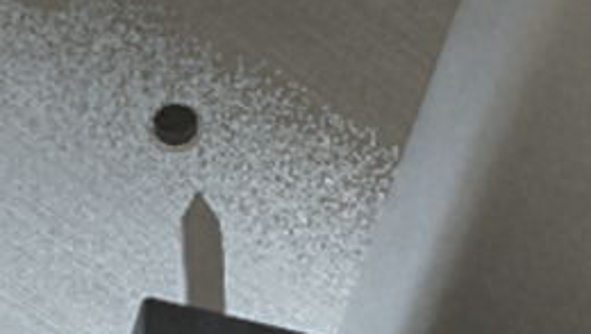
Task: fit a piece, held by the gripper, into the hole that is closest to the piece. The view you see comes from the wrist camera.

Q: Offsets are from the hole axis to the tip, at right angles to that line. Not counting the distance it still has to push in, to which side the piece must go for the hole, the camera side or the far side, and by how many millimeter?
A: To the far side, 4.4 mm.

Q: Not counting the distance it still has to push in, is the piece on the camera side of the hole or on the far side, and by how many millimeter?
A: On the camera side, 4.4 mm.

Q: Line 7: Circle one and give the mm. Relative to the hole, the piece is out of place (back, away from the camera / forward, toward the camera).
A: Forward, toward the camera, 4.4 mm

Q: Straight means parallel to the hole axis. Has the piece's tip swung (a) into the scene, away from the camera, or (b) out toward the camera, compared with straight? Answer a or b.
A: b

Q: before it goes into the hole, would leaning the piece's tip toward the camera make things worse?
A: yes

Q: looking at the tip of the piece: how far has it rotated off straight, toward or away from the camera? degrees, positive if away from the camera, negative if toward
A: -2°

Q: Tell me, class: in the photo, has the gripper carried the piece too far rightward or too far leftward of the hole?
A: It has carried it too far rightward.

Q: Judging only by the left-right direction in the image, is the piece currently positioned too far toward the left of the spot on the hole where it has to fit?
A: No

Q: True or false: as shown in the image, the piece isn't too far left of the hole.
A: True
